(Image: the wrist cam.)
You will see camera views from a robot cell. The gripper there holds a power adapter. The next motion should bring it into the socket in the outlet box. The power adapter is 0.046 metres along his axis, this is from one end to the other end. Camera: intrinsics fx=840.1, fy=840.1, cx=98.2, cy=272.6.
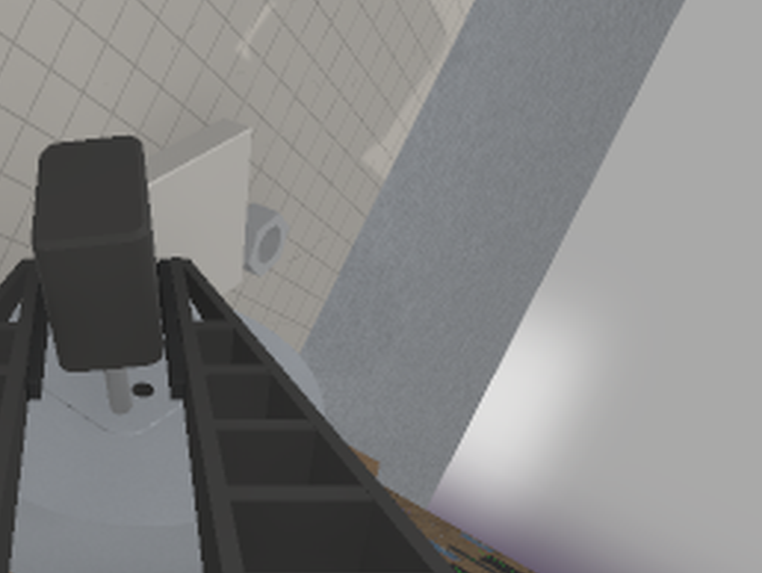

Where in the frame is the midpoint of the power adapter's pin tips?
(120, 372)
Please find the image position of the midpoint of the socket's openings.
(108, 369)
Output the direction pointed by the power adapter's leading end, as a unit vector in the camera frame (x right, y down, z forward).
[0.13, 0.77, 0.63]
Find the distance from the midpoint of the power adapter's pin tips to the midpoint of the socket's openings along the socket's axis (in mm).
2.1 mm
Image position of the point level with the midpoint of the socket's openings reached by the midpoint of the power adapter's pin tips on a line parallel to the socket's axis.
(120, 380)
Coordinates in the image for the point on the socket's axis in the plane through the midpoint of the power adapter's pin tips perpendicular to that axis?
(109, 361)
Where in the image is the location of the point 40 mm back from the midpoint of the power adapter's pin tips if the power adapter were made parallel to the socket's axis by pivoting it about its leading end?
(131, 192)
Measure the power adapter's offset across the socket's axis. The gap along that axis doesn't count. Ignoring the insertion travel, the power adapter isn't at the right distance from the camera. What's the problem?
It's too close to the camera.
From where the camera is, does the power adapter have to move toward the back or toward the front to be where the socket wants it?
back
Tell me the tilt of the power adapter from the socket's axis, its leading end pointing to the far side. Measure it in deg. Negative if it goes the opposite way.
9.8
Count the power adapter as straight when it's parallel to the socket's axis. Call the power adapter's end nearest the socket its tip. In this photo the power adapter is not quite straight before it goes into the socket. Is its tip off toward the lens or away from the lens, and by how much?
Away from the lens, 9.8°
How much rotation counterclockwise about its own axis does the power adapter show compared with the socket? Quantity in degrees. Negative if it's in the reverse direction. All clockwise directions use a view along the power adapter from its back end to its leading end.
-45.8
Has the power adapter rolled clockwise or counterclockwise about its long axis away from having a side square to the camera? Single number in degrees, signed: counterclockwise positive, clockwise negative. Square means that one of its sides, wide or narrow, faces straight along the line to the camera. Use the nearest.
-5.5
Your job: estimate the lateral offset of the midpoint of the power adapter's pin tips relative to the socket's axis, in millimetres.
4.4 mm
